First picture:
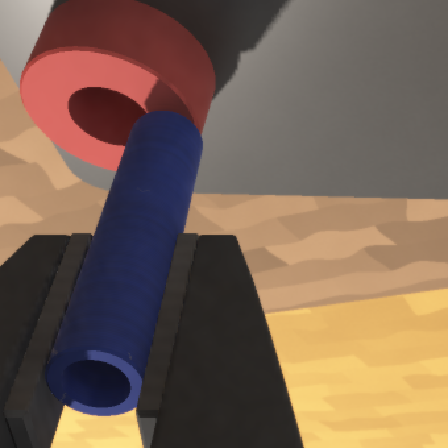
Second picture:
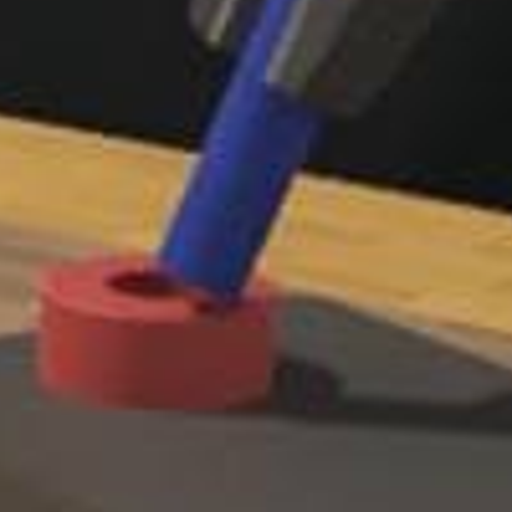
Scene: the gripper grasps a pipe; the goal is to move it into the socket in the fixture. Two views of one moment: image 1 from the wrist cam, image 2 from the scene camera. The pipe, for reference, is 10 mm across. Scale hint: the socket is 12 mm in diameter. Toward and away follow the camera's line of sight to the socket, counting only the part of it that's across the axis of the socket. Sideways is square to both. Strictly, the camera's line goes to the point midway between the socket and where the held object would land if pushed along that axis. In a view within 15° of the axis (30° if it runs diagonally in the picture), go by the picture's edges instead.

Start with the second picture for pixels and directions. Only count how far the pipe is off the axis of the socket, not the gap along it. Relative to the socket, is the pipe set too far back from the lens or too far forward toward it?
Too far forward toward the lens, 8.0 mm.
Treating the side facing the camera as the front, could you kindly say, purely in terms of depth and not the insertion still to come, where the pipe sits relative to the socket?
In front of it
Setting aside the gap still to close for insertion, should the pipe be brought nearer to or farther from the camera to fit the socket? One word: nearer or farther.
farther
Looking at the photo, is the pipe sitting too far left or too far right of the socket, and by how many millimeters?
Too far right, 4.1 mm
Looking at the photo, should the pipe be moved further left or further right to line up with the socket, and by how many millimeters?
Further left, 4.1 mm
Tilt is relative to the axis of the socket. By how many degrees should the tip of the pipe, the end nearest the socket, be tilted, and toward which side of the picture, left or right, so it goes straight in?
20° to the right
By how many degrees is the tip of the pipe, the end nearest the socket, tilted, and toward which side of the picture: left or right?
20° to the left
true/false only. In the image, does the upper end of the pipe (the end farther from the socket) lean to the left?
false
